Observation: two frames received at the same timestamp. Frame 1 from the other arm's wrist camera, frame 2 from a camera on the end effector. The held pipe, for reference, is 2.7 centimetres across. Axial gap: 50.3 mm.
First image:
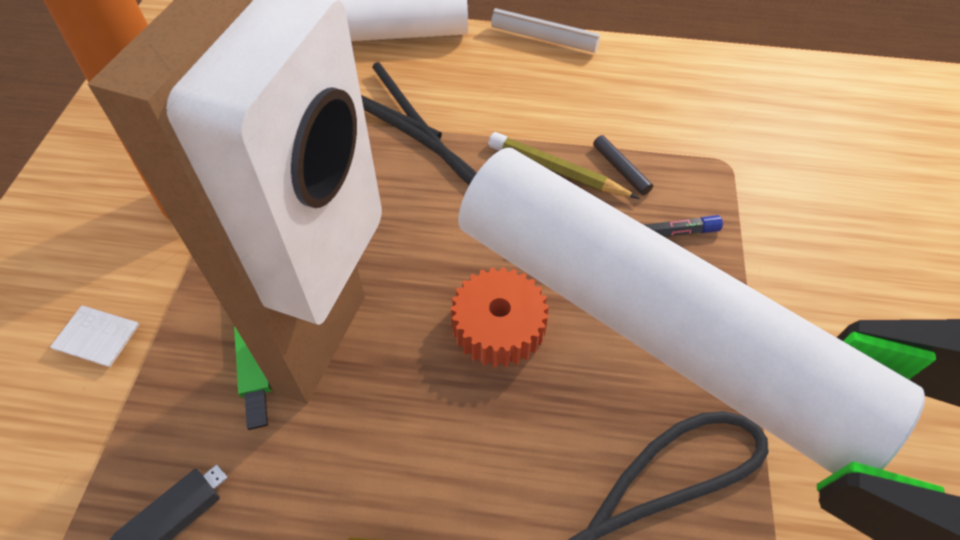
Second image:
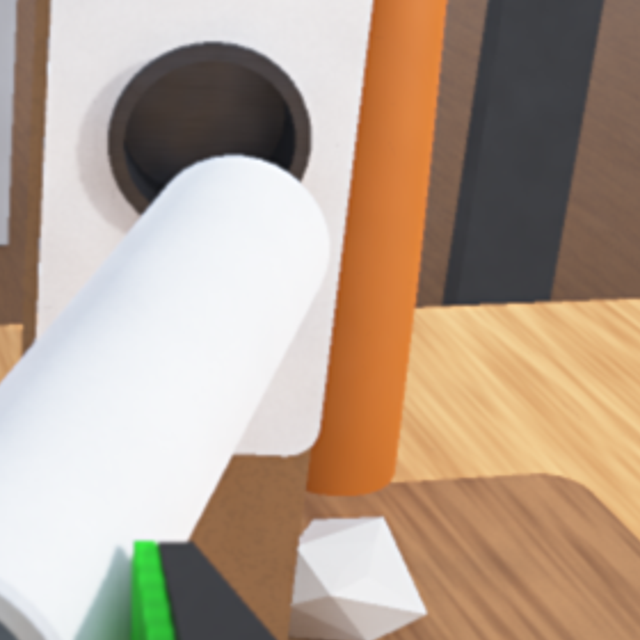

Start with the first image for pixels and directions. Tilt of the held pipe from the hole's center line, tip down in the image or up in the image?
Up
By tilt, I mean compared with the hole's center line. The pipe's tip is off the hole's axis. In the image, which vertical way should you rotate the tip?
Down
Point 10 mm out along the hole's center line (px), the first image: (360, 158)
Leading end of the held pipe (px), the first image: (488, 191)
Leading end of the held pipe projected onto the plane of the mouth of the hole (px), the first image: (329, 147)
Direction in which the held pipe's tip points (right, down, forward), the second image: [0.37, -0.38, 0.85]
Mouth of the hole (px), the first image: (329, 149)
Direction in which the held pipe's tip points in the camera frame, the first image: [-0.78, -0.53, 0.33]
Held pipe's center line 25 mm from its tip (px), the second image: (194, 307)
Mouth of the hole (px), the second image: (209, 144)
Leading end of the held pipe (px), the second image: (238, 243)
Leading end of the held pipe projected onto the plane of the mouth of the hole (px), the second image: (210, 138)
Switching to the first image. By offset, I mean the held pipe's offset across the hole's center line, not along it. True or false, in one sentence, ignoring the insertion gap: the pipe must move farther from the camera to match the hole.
True, it must move farther from the camera.
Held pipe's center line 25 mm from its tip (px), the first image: (561, 236)
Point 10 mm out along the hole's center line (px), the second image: (214, 162)
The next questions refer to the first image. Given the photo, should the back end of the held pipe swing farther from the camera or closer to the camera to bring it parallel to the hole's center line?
Farther
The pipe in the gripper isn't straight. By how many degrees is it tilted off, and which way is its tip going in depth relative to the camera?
12°, tip away from the camera
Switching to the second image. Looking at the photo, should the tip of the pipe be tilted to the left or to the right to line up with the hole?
To the left.
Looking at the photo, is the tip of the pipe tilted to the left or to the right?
To the right.
